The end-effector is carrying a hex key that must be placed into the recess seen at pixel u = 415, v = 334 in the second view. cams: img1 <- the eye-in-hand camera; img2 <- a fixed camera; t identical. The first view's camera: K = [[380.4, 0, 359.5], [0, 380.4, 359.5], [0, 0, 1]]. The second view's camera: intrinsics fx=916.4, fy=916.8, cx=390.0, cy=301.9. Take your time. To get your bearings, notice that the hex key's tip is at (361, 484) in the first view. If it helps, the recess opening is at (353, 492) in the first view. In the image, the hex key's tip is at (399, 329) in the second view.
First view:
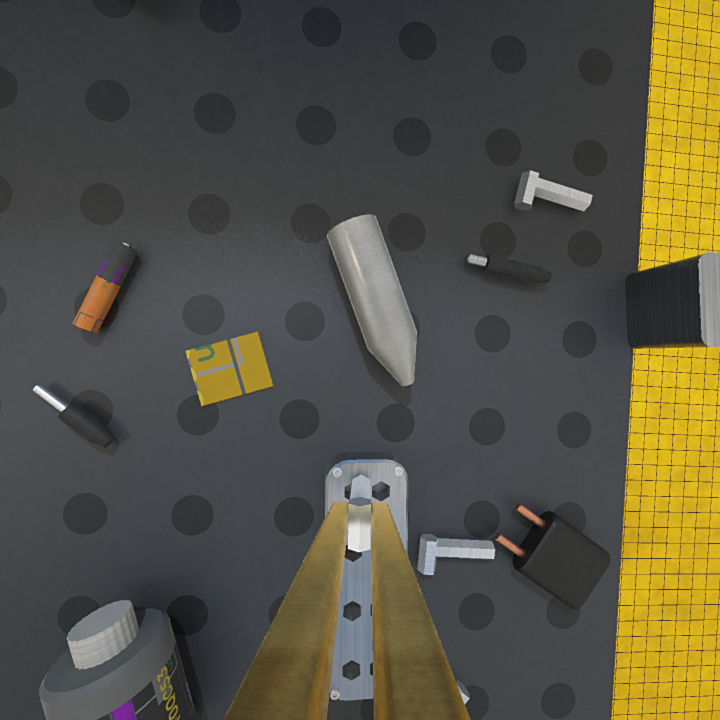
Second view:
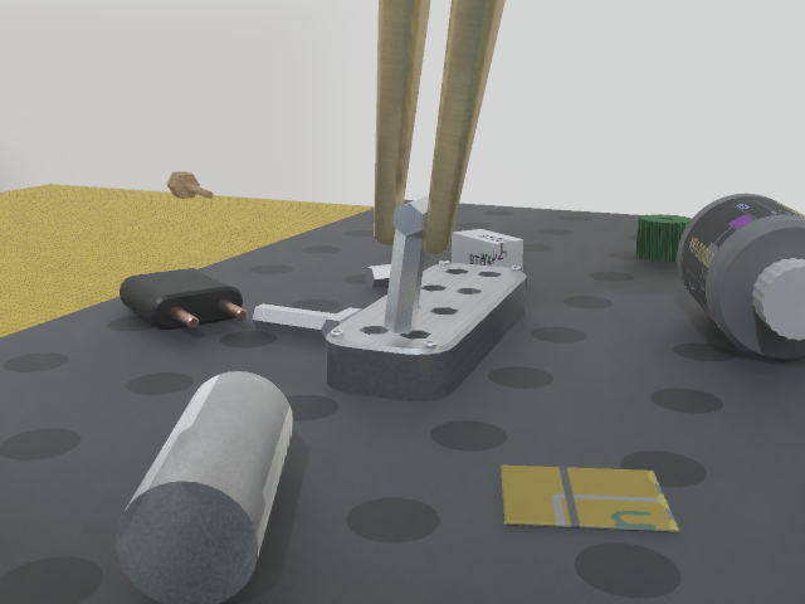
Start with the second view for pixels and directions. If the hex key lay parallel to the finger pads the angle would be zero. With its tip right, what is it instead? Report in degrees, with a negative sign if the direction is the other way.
0
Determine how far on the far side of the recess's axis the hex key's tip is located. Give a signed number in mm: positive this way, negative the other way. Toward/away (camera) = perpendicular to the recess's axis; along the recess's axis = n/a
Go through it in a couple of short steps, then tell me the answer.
The second view: tip at (399, 329), recess at (415, 334)
The first view: tip at (361, 484), recess at (353, 492)
Let g be the gap along the axis, d the offset away from the second view's camera, and s the offset to the right in the second view
s ≈ -4.8 mm
In the second view it looks 1.5 mm out along the axis: 0.96 g + 0.29 d = 1.5
In the first view it looks -2.5 mm out along the axis: 0.35 g + 0.93 d + 0.1 s = -2.5
Solving: g = 2.5 mm, d = -3.1 mm
=> -3.1
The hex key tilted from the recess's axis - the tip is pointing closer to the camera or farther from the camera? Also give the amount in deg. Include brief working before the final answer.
Tip at (399, 329)
30 mm back along its center line: (411, 233)
If it were straight, that would be at (399, 232)
The difference has a component of 0.9 px closer to the camera
At about 0.62 px/mm, that's 0.9 / 0.62 = 1.5 mm
Its back end leans asin(1.5 / 30) = 3° that way, so its tip points farther from the camera
=> 3° farther
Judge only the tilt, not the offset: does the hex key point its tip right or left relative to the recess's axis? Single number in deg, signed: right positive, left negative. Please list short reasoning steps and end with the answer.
Tip at (399, 329)
30 mm back along its center line: (411, 233)
If it were straight, that would be at (399, 232)
The difference has a component of 11.6 px right
At about 3.38 px/mm, that's 11.6 / 3.38 = 3.4 mm
Its back end leans asin(3.4 / 30) = 7° that way, so its tip points left
=> -7
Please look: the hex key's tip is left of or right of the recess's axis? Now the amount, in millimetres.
4.8 mm left
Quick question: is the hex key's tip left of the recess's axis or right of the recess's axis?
Left
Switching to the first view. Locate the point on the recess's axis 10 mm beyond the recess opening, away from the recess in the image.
(355, 499)
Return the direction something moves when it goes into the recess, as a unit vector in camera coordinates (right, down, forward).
[-0.10, -0.01, 0.99]
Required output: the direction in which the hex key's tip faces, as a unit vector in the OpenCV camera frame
[0.02, 0.00, 1.00]
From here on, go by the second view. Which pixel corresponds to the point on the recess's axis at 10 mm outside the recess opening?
(415, 303)
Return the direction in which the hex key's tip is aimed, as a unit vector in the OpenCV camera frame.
[-0.11, 0.95, 0.30]
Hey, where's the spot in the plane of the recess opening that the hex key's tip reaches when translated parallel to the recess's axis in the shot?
(399, 337)
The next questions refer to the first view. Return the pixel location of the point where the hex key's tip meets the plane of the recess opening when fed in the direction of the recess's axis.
(360, 482)
